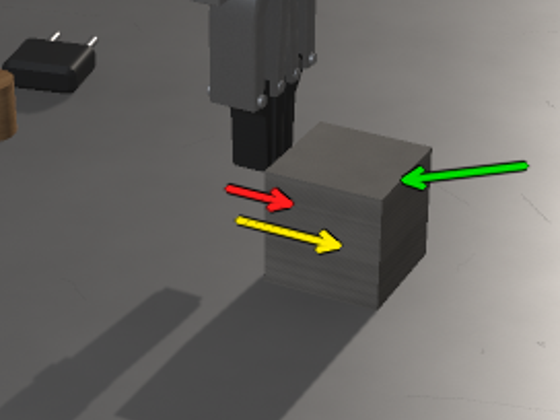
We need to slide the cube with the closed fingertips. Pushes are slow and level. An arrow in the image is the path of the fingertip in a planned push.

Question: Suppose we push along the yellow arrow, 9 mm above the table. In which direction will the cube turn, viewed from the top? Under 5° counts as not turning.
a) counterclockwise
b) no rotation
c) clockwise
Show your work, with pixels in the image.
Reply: The push goes from [239, 220] to [337, 245].
In the image, it goes mostly right.
The center of mass is at [347, 214]. Projected to the push's height, it's at [346, 247].
The push's line passes through the center of mass.
Pushing right, through the center of mass, slides it with almost no turn.
Answer: b
